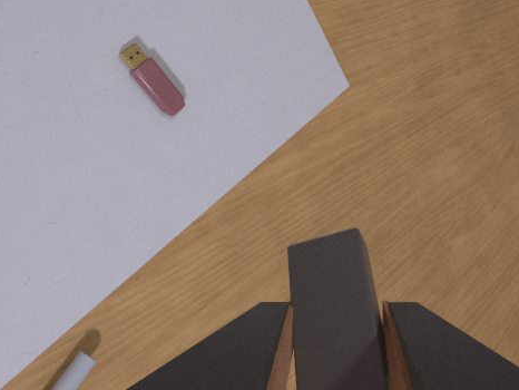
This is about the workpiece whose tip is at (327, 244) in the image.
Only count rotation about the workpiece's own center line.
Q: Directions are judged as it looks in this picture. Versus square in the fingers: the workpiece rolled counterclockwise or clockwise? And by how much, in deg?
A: Counterclockwise, 16°
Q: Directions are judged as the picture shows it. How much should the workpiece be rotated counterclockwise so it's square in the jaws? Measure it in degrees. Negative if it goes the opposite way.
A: -16
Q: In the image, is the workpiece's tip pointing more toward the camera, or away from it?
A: Away
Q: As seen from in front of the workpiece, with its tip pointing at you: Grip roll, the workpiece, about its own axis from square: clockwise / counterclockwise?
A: Clockwise
